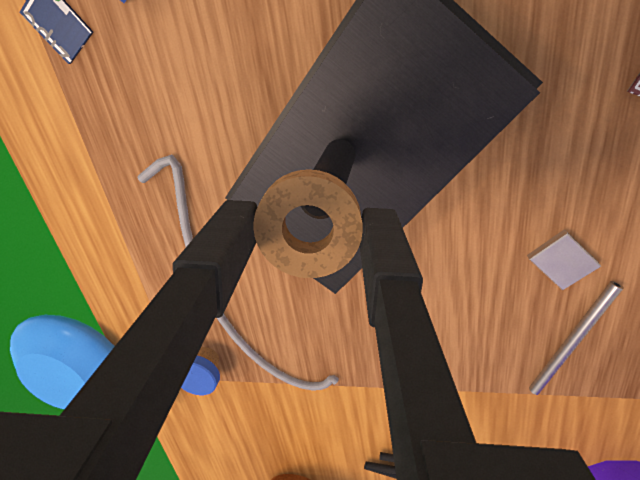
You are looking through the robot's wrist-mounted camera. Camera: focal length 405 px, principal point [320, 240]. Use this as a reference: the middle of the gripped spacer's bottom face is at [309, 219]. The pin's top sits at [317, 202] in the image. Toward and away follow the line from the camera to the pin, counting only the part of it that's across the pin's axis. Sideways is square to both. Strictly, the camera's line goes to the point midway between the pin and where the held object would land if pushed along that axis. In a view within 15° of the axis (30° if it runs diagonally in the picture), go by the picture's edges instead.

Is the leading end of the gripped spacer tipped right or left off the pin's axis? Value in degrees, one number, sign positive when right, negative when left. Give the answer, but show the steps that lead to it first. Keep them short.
Leading end at [309, 219]
10 mm back along its center line: [307, 232]
If it were straight, that would be at [302, 235]
The difference has a component of 3.0 px right
At about 3.54 px/mm, that's 3.0 / 3.54 = 0.8 mm
Its tail end leans asin(0.8 / 10) = 5° that way, so its leading end points left
Answer: -5
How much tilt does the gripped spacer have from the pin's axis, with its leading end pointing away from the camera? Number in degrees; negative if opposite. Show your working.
Leading end at [309, 219]
10 mm back along its center line: [307, 232]
If it were straight, that would be at [302, 235]
The difference has a component of 4.6 px towards the camera
At about 3.04 px/mm, that's 4.6 / 3.04 = 1.5 mm
Its tail end leans asin(1.5 / 10) = 9° that way, so its leading end points away from the camera
Answer: 9
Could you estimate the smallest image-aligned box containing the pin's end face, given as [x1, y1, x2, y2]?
[303, 189, 332, 216]
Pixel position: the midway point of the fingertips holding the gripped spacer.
[309, 225]
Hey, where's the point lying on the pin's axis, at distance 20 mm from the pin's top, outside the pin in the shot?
[305, 230]
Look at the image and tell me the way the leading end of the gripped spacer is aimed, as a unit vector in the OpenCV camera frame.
[0.04, -0.39, 0.92]
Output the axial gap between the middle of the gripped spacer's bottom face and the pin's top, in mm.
13.4 mm
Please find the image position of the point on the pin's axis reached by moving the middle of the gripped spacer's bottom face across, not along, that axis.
[309, 220]
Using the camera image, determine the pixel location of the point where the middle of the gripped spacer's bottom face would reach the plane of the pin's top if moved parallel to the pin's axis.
[317, 202]
